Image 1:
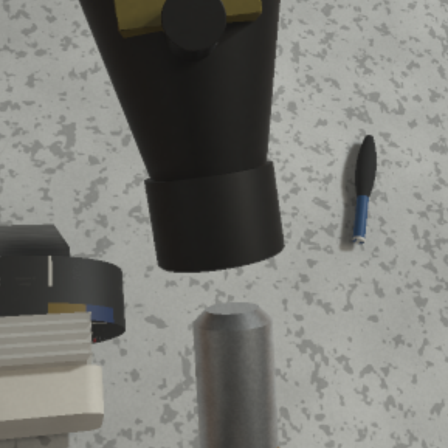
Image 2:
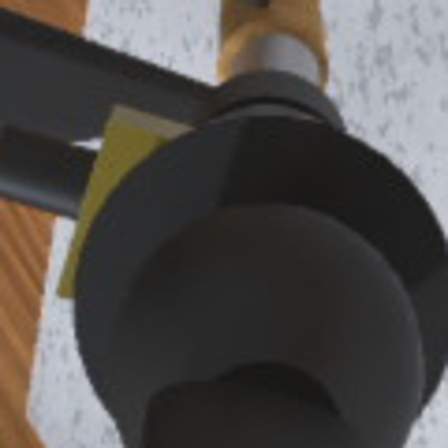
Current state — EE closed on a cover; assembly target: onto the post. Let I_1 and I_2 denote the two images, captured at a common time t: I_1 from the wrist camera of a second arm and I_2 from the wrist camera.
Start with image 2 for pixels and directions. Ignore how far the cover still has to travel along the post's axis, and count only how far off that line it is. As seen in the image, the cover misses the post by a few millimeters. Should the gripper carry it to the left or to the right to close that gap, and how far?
To the right, 1.0 mm
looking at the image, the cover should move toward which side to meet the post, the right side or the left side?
the right side
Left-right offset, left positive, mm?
1.0 mm
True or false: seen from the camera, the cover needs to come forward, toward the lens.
False
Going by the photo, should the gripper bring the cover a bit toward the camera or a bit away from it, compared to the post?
A bit away from the camera, 1.5 mm.
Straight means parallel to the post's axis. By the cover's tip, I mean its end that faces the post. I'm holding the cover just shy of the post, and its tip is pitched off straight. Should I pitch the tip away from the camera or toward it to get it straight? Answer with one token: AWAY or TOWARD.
TOWARD
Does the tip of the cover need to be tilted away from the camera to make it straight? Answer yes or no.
no
